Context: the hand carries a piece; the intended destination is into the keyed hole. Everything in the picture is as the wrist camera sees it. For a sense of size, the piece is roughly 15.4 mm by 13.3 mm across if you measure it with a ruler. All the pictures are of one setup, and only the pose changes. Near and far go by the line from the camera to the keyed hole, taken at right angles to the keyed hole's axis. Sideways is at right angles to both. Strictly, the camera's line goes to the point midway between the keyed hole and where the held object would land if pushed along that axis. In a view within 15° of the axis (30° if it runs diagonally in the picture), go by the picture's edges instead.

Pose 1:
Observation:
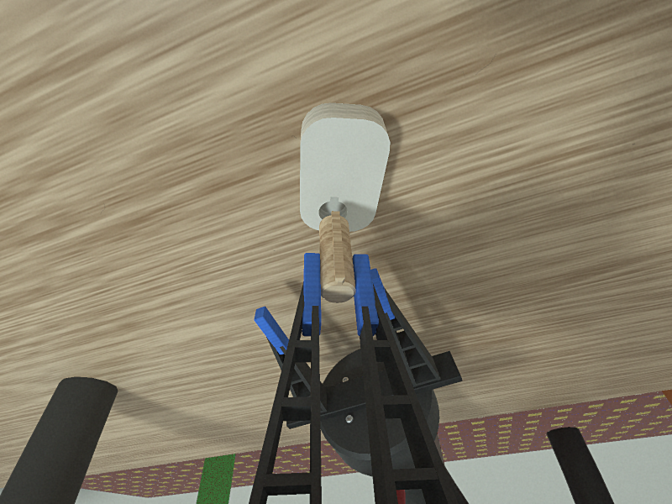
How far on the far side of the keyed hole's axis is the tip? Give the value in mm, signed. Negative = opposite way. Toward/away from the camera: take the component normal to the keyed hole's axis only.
0.0
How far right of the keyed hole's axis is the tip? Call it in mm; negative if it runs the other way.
0.0
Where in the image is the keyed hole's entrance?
(333, 212)
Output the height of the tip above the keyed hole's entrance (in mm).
8.8

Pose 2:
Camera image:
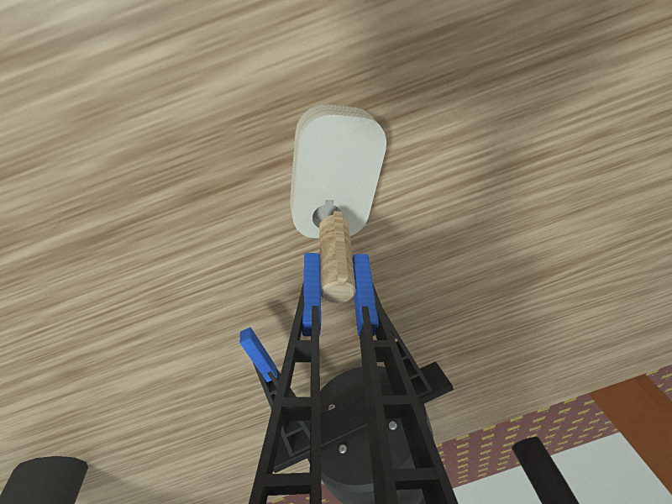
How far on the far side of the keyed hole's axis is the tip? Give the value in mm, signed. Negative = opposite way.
+2.0
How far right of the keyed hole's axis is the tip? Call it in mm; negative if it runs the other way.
+1.8
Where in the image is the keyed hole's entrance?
(326, 217)
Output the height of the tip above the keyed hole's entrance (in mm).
4.8

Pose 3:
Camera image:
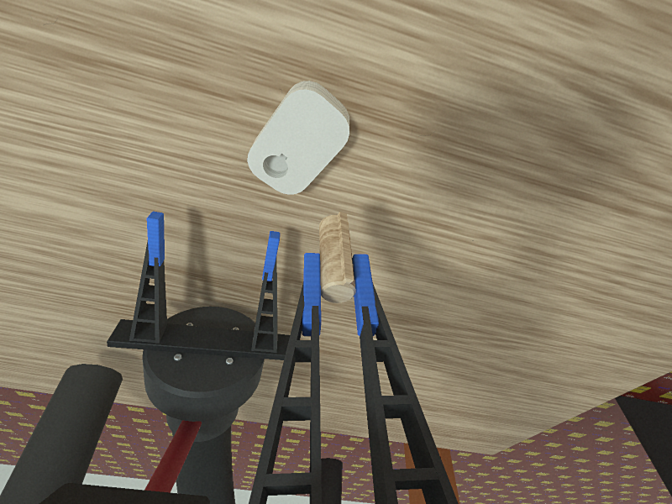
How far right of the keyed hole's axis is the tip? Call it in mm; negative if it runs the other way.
+33.8
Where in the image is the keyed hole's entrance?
(275, 167)
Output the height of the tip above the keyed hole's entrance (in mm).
43.3

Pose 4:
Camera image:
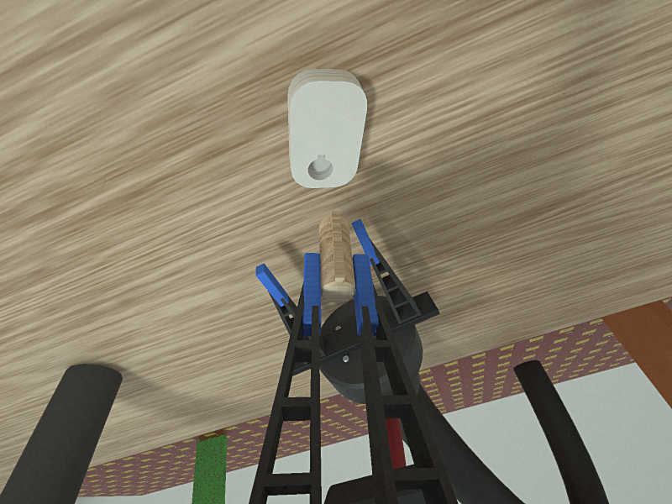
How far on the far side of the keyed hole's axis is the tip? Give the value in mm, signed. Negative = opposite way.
0.0
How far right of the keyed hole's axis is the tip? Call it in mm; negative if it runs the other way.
0.0
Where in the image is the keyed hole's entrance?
(320, 169)
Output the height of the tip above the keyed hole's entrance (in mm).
41.8

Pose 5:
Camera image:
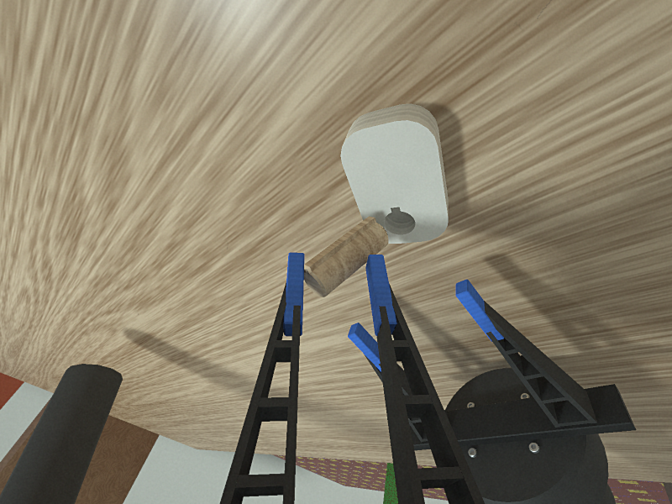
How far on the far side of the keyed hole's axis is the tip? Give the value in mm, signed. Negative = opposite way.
+3.1
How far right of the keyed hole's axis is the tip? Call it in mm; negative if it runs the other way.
-8.4
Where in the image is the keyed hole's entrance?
(399, 223)
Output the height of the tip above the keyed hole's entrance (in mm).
5.0

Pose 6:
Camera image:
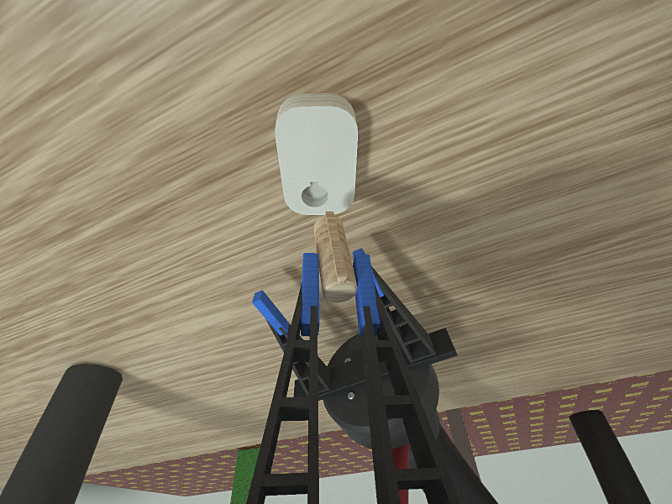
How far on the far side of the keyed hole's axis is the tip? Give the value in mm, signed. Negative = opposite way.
-2.0
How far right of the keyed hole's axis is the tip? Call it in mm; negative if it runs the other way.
+6.0
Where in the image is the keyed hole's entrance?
(314, 196)
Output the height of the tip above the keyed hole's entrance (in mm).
24.1

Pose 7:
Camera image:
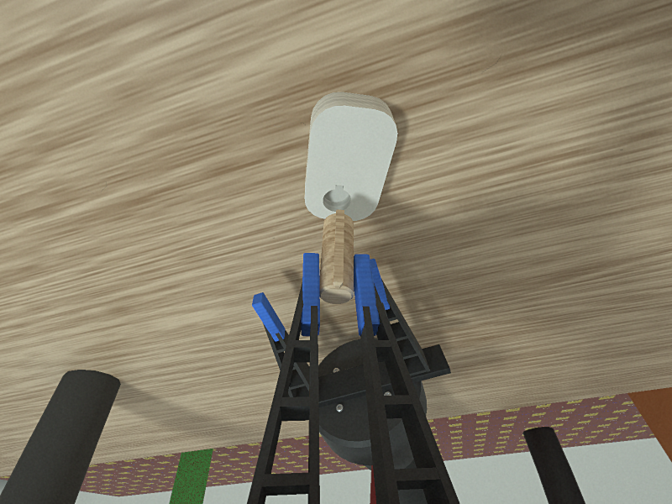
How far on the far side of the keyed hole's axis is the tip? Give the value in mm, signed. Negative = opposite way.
0.0
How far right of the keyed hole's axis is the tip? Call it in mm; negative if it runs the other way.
0.0
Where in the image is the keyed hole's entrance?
(336, 200)
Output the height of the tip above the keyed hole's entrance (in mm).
15.7

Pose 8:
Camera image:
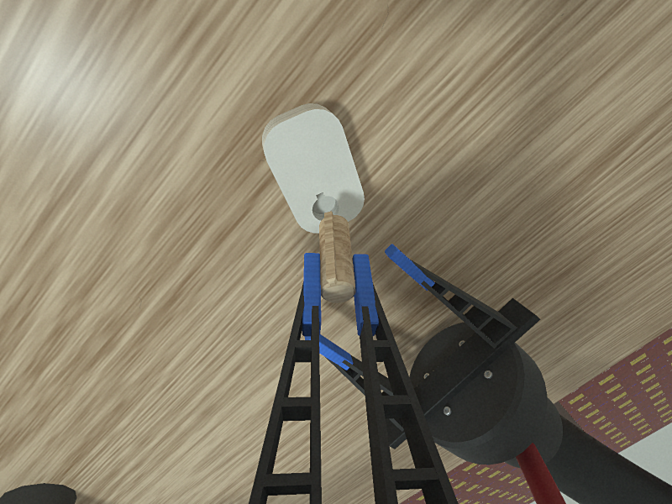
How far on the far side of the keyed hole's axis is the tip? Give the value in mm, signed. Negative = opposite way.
0.0
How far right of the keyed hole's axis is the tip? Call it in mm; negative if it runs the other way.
0.0
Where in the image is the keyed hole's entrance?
(325, 208)
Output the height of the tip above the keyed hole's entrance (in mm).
16.3
